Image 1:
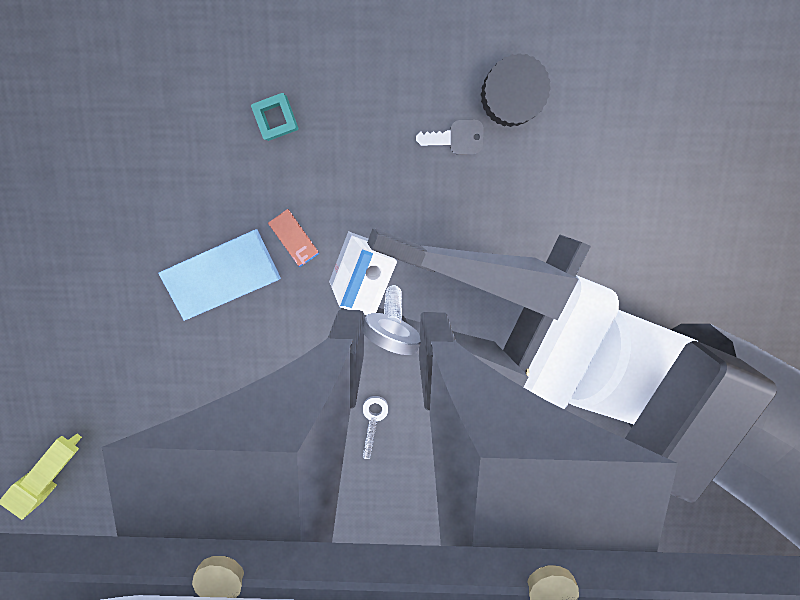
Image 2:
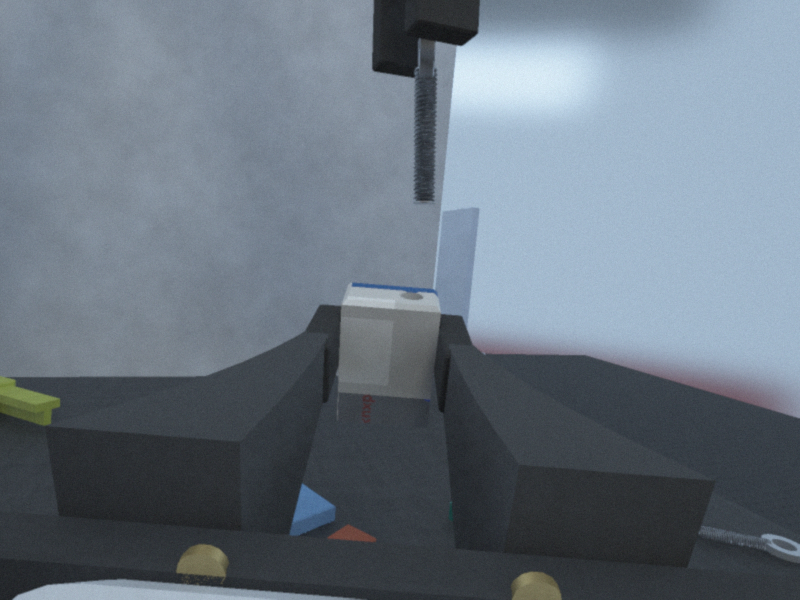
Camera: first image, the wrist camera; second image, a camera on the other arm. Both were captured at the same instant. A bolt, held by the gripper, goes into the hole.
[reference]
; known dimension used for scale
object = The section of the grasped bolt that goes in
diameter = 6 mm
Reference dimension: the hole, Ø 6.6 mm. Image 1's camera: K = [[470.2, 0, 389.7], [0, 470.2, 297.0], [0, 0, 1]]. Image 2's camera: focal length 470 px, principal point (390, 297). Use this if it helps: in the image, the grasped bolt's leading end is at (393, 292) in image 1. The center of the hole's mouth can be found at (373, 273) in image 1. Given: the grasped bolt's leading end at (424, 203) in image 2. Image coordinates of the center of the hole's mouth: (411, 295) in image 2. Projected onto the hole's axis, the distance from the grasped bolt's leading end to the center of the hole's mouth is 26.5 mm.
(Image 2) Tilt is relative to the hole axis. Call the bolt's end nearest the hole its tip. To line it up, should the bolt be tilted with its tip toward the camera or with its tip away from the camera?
Tilt it 14° with its tip away from the camera.

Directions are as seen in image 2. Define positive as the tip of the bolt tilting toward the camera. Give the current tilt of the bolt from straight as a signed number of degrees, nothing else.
14

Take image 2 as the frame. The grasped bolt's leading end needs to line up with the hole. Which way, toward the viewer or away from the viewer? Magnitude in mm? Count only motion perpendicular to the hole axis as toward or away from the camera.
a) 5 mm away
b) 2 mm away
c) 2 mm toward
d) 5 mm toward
b

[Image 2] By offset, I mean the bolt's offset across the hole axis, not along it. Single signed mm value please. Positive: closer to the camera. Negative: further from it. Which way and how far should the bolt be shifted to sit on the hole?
-2

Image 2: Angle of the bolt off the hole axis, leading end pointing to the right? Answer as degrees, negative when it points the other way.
5

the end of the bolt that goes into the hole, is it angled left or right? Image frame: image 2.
right

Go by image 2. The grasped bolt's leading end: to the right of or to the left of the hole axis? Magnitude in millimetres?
right, 1 mm

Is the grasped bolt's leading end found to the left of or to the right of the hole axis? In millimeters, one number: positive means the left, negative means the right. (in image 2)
-1
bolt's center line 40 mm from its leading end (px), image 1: (391, 333)
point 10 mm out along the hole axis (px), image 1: (378, 279)
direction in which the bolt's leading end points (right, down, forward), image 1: [0.02, -0.31, 0.95]
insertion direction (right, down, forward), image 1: [-0.24, -0.33, 0.92]
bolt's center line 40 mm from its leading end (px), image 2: (426, 42)
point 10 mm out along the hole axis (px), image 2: (415, 261)
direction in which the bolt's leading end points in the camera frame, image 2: [-0.01, 0.99, 0.11]
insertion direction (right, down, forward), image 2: [-0.07, 0.93, 0.36]
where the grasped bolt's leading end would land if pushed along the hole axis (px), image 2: (414, 298)
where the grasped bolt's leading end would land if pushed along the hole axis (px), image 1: (378, 272)

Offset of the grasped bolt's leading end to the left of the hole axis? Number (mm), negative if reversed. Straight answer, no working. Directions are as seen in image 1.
-2

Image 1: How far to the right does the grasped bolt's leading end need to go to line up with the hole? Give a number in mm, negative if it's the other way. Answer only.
-2

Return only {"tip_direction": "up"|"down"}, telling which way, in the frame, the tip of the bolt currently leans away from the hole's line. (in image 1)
{"tip_direction": "down"}

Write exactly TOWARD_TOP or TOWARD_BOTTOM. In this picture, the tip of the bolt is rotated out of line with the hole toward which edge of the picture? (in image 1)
TOWARD_BOTTOM
